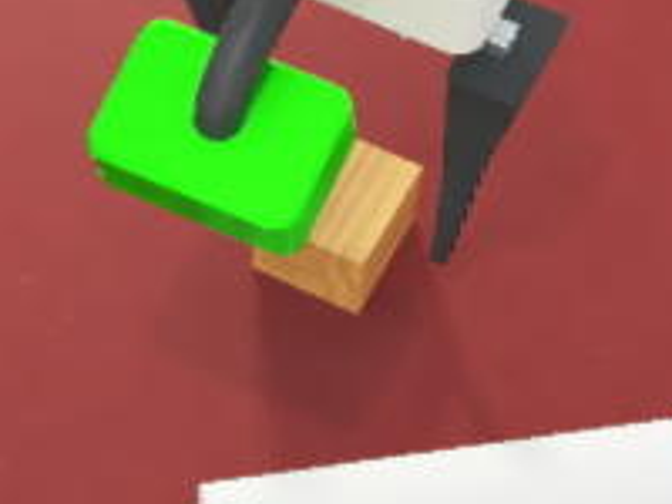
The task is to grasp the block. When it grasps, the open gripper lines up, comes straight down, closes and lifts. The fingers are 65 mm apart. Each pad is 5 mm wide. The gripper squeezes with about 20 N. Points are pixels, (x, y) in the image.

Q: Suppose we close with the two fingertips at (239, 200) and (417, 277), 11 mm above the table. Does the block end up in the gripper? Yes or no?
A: Yes
